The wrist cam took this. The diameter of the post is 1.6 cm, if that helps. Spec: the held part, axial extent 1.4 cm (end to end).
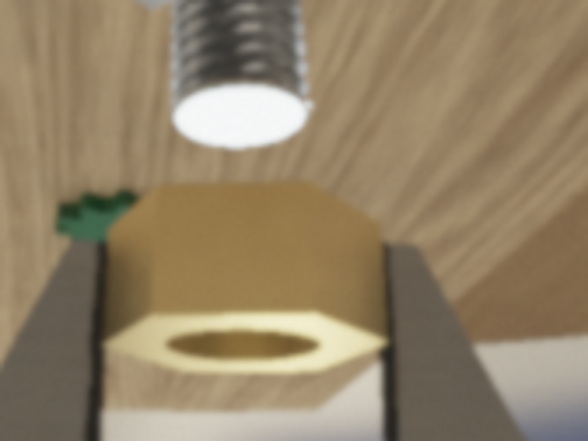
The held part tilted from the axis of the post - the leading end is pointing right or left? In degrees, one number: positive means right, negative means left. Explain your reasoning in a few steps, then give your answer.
Leading end at [243, 225]
10 mm back along its center line: [243, 313]
If it were straight, that would be at [247, 313]
The difference has a component of 4.1 px left
At about 9.63 px/mm, that's 4.1 / 9.63 = 0.4 mm
Its back end leans asin(0.4 / 10) = 2° that way, so its leading end points right
So: 2
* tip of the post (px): [240, 118]
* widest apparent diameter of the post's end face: 127 px
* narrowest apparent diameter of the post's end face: 56 px
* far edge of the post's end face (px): [241, 144]
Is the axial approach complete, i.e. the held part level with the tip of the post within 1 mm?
no
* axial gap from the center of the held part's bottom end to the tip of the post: 13.1 mm
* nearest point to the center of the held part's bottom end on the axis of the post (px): [244, 225]
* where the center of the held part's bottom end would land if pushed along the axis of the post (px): [239, 118]
